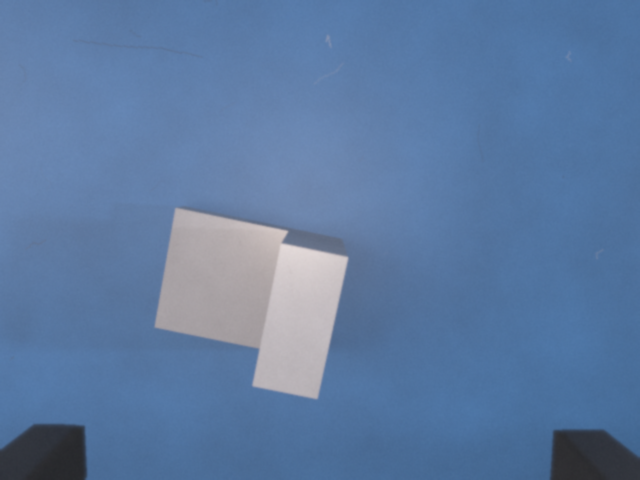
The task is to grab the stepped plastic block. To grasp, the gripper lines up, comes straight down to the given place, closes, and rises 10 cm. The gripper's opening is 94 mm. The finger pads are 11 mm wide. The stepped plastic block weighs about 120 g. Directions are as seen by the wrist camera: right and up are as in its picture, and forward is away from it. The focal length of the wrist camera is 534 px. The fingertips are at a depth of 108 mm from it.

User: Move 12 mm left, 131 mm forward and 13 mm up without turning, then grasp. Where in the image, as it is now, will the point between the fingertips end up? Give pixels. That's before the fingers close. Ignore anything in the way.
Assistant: (292, 307)

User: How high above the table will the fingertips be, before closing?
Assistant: 24 mm

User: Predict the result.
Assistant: It's held firmly, and lifts cleanly.
